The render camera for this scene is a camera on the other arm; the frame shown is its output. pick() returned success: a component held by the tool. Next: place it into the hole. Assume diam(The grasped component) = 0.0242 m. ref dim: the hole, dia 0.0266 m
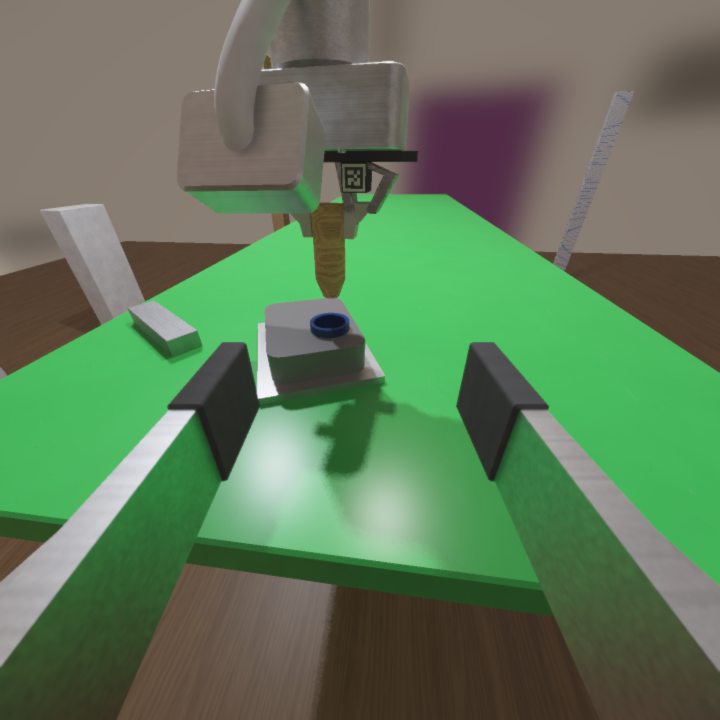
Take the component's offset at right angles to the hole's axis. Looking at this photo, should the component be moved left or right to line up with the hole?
It should be moved left.
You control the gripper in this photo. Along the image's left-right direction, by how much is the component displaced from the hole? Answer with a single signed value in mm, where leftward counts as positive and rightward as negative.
-3 mm
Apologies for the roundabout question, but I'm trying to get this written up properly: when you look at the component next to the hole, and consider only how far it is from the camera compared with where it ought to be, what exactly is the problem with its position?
It's too far from the camera
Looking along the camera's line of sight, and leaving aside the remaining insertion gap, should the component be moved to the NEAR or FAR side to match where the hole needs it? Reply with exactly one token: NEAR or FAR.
NEAR
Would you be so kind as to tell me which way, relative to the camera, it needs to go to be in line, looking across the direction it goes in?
Toward the camera
